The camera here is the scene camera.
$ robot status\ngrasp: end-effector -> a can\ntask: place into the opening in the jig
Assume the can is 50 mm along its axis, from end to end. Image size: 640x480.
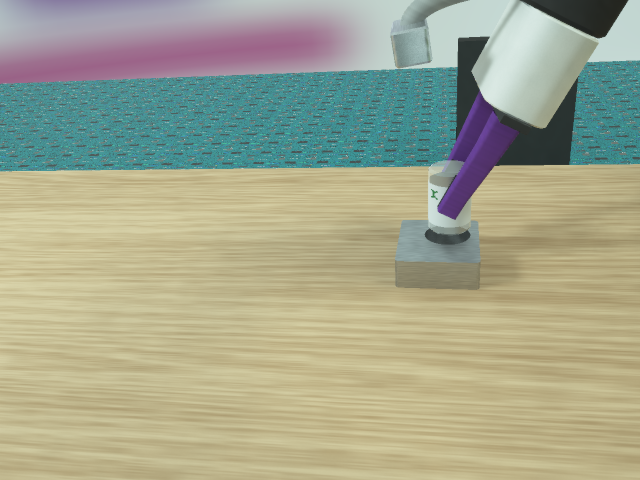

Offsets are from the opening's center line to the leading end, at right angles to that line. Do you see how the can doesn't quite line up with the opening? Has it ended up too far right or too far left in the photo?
It's ended up too far right.

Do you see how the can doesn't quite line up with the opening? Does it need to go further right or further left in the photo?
It needs to go further left.
